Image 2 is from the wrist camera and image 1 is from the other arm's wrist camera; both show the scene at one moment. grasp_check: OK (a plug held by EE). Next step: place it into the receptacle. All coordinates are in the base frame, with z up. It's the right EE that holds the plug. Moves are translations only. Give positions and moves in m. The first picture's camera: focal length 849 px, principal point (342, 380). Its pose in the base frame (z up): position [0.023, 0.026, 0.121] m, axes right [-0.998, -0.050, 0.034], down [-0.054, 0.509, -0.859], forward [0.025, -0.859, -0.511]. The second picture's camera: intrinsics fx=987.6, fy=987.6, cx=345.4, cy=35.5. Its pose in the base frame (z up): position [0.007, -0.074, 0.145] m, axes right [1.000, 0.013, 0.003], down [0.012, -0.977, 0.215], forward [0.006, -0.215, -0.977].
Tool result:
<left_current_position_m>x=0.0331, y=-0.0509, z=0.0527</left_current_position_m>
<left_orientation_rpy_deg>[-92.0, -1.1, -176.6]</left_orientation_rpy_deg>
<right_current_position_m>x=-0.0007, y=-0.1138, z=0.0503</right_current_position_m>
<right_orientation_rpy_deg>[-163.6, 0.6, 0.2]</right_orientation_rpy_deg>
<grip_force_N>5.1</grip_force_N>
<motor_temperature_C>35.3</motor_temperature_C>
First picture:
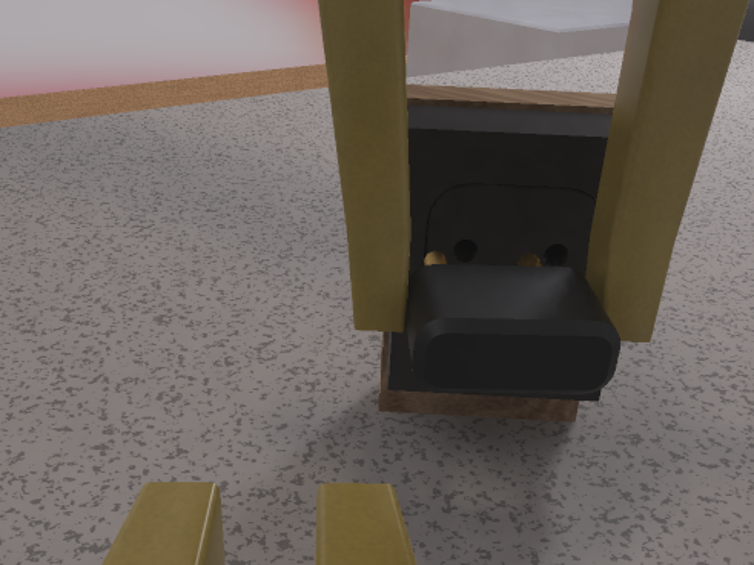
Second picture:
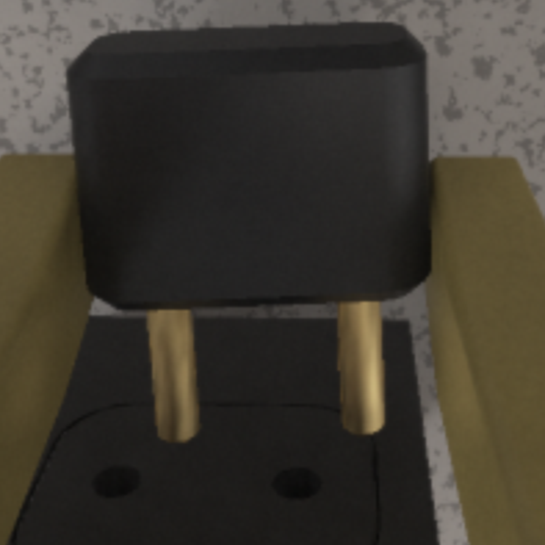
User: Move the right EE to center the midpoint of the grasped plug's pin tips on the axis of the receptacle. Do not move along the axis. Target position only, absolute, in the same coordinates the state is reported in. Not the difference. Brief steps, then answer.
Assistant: Now at x=-0.0007, y=-0.1138, z=0.0503
Move by x=-0.0068, y=0.0000, z=-0.0007
x: -0.0007 - 0.0068 = -0.0075
y: -0.1138 + 0.0000 = -0.1138
z: 0.0503 - 0.0007 = 0.0496
=> x=-0.0075, y=-0.1138, z=0.0496
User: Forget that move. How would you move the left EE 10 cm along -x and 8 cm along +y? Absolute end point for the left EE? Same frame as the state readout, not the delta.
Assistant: x=-0.0669, y=0.0291, z=0.0527
